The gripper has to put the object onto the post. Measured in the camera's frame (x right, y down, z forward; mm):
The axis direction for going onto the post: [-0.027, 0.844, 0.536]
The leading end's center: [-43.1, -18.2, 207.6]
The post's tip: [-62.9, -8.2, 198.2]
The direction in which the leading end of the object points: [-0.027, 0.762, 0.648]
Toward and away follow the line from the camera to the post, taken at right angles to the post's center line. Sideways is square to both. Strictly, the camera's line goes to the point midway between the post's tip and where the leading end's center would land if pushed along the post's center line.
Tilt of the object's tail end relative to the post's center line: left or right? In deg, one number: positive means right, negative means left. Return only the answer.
-2
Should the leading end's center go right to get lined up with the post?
no
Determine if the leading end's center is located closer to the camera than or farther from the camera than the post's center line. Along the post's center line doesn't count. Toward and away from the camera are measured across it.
farther
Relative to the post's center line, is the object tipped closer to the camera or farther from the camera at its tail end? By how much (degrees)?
8° closer
